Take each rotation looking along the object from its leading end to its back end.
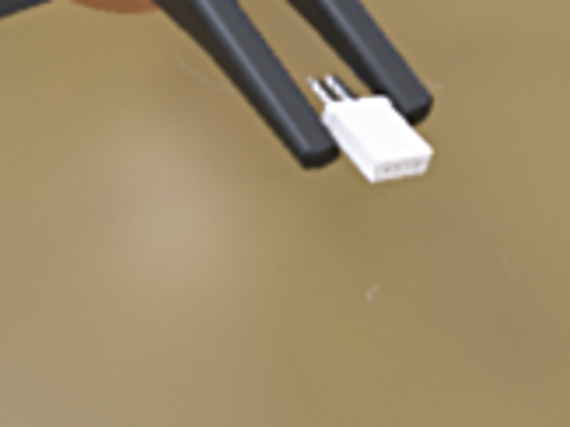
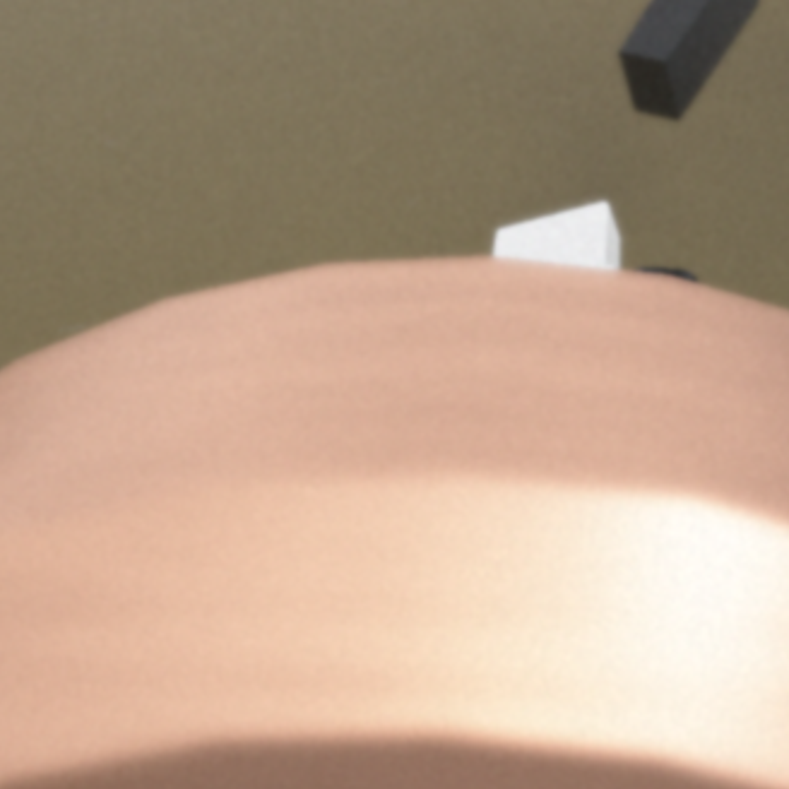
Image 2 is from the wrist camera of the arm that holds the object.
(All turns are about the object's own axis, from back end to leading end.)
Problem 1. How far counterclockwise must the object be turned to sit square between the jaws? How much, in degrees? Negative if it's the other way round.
19
